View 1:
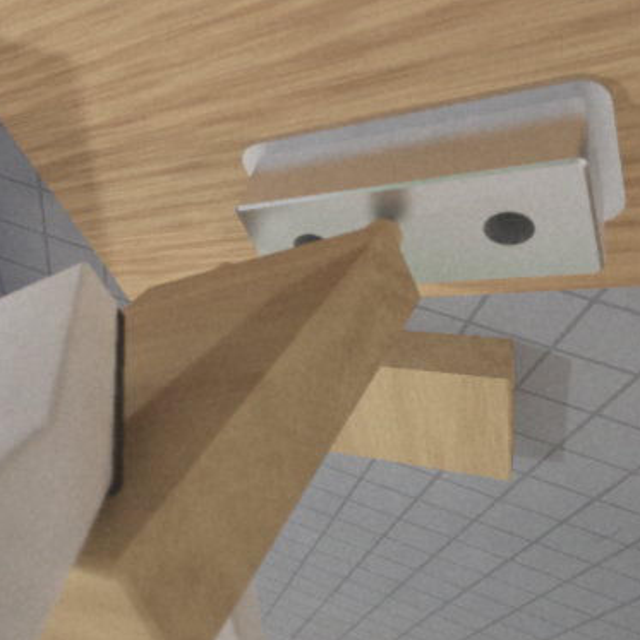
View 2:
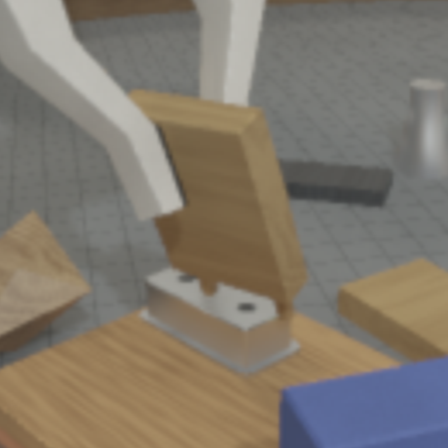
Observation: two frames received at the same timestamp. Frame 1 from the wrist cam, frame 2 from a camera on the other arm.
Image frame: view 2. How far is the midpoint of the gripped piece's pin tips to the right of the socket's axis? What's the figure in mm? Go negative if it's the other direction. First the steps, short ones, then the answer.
Tip at [248, 303], socket at [215, 292]
Gap along the axis ≈ 1.6 mm
Pushed straight in, it lands at [248, 309]
Its miss has a component of 32.0 px right
Scale that way ≈ 4.07 px/mm
Offset = 32.0 / 4.07 = 7.9 mm
Final answer: 7.9
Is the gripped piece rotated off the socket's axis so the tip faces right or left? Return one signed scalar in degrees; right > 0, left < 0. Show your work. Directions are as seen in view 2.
Tip at [248, 303]
50 mm back along its center line: [192, 135]
If it were straight, that would be at [241, 100]
The difference has a component of 51.2 px left
At about 4.7 px/mm, that's 51.2 / 4.7 = 10.9 mm
Its rear end leans asin(10.9 / 50) = 13° that way, so its tip points right
Final answer: 13
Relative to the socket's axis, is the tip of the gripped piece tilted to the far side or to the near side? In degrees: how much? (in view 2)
16 degrees to the far side
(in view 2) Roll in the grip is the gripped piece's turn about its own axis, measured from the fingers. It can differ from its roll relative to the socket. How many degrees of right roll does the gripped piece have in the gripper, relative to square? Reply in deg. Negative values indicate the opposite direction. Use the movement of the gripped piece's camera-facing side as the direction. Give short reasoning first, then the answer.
Across its tip, its midline runs from [243, 309] to [252, 297]
Square in the fingers, that would run from [242, 308] to [254, 298]
So it's rolled about 12° right
Final answer: 12
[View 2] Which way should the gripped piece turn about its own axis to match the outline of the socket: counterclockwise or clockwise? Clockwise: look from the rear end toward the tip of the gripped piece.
Clockwise
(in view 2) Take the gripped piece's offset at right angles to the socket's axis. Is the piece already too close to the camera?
Yes
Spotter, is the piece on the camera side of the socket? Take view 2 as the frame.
Yes
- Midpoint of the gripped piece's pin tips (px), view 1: [301, 255]
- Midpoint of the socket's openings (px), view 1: [402, 239]
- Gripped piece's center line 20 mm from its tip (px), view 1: [227, 335]
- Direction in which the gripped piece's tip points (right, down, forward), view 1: [0.56, -0.45, 0.70]
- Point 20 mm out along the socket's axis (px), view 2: [212, 218]
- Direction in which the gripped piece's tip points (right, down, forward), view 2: [0.37, 0.64, 0.67]
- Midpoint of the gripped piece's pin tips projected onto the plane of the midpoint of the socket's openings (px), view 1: [304, 246]
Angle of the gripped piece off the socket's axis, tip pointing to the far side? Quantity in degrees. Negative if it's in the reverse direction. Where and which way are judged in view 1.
16
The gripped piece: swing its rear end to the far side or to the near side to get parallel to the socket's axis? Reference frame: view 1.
Far side
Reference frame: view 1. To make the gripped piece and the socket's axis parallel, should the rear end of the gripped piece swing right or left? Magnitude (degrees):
12 degrees right
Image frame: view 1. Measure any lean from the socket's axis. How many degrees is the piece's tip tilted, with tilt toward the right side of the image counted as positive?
12°
